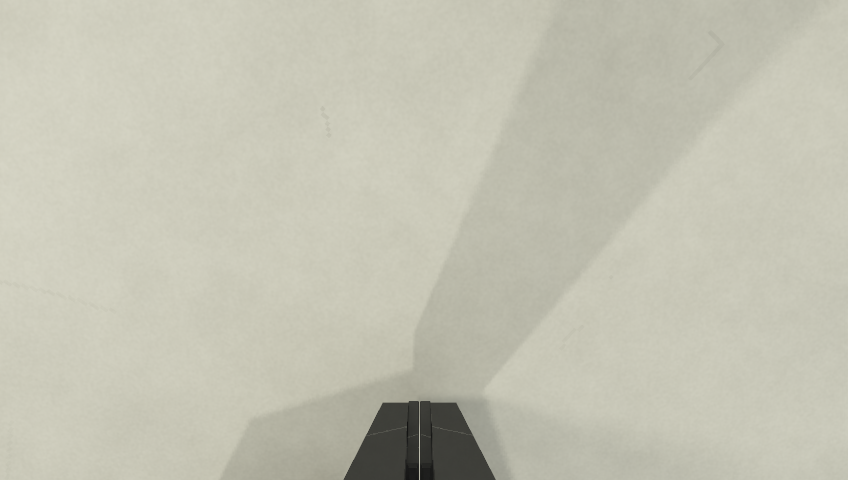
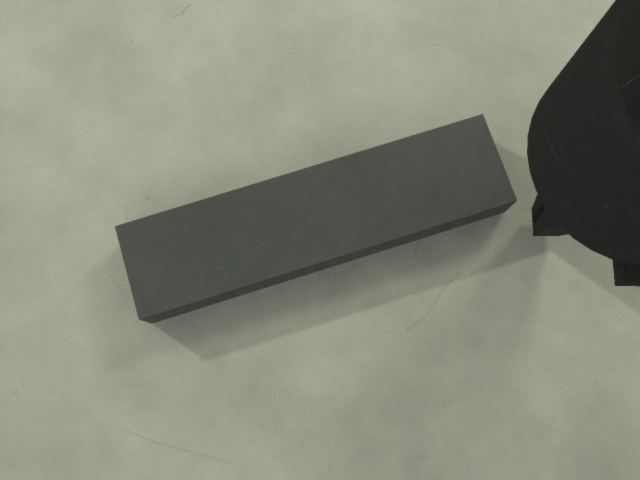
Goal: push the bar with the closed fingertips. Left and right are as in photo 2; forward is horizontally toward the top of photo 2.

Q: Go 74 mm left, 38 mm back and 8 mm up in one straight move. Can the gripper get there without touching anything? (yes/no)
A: yes
